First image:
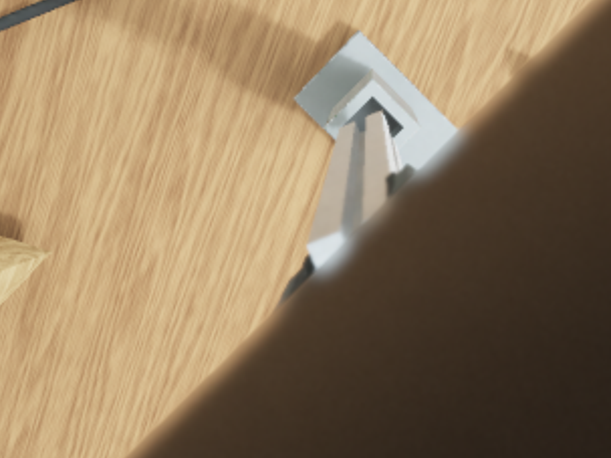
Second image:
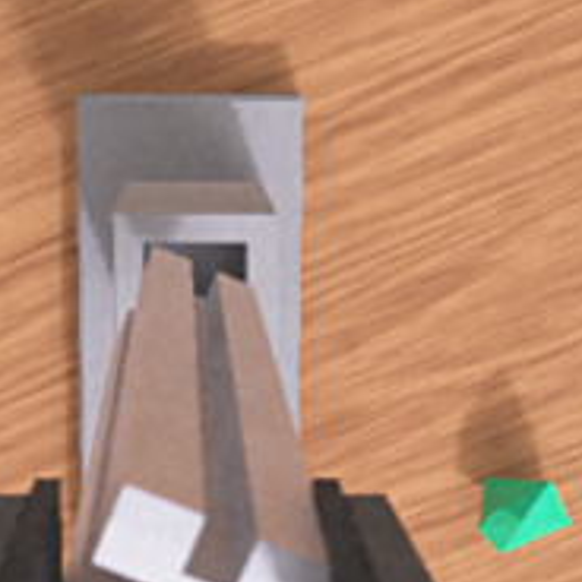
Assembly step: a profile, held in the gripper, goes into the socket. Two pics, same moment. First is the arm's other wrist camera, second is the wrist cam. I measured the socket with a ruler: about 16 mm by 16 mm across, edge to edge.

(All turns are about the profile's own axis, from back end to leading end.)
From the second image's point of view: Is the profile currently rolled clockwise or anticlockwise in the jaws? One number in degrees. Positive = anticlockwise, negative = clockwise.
-23
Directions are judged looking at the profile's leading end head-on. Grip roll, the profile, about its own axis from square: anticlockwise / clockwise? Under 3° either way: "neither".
Anticlockwise
